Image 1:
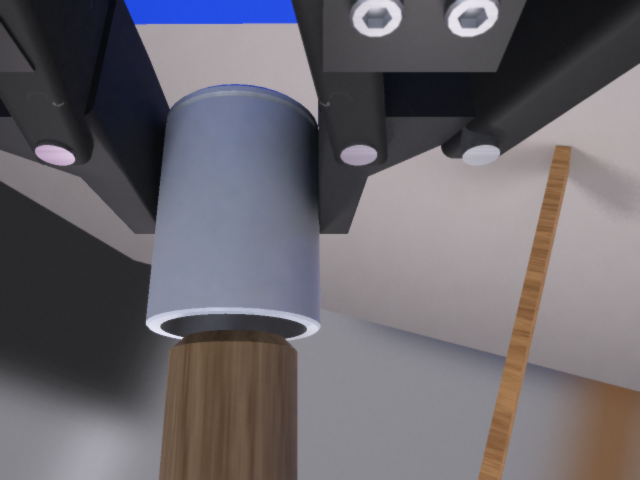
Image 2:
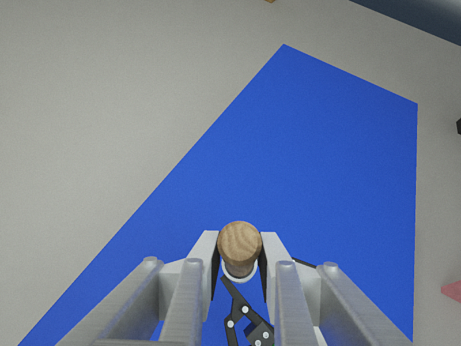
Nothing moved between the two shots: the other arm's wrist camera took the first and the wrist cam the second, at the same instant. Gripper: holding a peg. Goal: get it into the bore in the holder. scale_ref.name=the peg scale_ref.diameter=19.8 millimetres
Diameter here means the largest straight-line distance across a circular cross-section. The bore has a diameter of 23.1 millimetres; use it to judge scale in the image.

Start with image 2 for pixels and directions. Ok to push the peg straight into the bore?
Yes. It's lined up and straight, so slide it straight in.
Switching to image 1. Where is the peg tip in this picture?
(234, 339)
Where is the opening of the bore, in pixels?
(234, 329)
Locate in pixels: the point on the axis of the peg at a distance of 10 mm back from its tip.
(232, 405)
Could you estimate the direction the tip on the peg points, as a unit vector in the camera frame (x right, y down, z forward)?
[-0.02, -0.94, 0.35]
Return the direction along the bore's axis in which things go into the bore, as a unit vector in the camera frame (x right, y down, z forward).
[-0.01, -0.94, 0.35]
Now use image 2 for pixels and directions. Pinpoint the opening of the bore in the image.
(239, 262)
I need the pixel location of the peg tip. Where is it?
(239, 262)
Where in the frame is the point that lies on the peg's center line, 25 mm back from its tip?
(239, 259)
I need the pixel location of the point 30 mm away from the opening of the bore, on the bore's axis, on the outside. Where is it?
(239, 258)
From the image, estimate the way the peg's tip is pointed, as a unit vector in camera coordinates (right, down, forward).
[0.03, 0.39, 0.92]
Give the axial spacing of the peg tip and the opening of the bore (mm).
1.6
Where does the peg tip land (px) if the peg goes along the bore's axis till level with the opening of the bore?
(239, 262)
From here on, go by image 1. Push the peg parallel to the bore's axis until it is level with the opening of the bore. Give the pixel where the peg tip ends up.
(235, 329)
